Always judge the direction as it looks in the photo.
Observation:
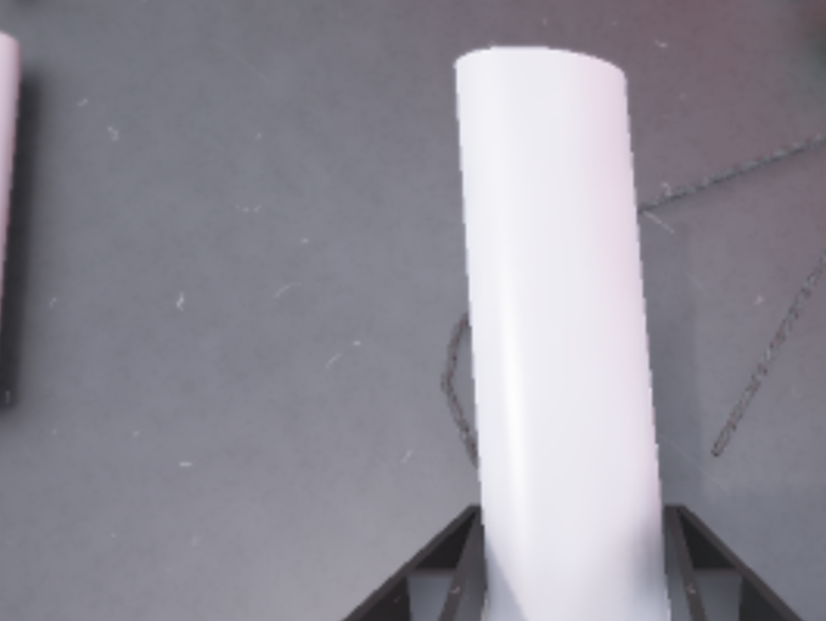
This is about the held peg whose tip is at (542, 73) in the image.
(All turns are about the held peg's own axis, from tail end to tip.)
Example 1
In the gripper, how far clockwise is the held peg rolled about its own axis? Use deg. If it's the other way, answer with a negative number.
19

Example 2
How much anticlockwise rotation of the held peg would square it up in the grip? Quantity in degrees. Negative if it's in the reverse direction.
19
